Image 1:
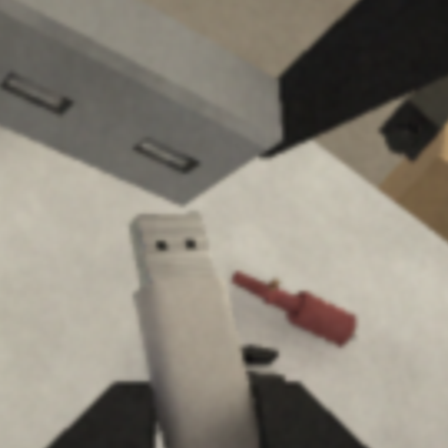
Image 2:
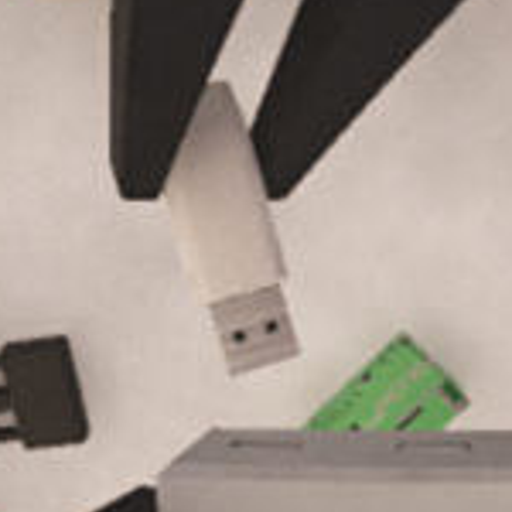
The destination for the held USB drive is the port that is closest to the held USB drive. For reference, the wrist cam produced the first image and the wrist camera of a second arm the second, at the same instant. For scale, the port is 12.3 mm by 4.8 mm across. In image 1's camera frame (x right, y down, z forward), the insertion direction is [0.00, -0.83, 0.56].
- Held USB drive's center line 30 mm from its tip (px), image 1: (201, 391)
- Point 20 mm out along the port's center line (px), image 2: (263, 321)
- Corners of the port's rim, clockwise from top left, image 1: (131, 149), (147, 136), (202, 162), (185, 174)
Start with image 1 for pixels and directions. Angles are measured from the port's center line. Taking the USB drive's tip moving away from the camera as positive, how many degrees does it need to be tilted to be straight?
10°
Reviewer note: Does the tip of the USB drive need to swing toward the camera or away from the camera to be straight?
The tip needs to swing 10° away from the camera.
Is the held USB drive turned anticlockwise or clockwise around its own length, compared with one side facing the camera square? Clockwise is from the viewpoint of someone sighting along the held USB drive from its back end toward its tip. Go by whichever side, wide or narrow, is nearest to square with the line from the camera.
Clockwise
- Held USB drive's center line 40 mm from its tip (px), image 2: (196, 127)
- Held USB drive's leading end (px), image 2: (265, 365)
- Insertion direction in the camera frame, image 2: [0.00, 1.00, 0.08]
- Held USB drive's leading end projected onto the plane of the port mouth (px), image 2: (267, 444)
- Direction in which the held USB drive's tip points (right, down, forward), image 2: [0.28, 0.96, 0.07]
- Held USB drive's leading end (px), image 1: (164, 218)
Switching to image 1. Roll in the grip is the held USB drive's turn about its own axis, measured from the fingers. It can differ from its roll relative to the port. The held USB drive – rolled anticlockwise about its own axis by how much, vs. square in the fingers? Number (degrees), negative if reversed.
-25
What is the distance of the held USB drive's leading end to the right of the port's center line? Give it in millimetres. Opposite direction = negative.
0
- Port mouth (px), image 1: (167, 156)
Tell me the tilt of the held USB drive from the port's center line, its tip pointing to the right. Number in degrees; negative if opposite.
-13
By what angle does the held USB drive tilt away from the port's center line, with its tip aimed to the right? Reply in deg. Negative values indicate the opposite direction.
-13
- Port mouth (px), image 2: (267, 444)
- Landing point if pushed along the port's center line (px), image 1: (166, 156)
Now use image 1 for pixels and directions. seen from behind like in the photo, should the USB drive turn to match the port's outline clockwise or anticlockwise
clockwise
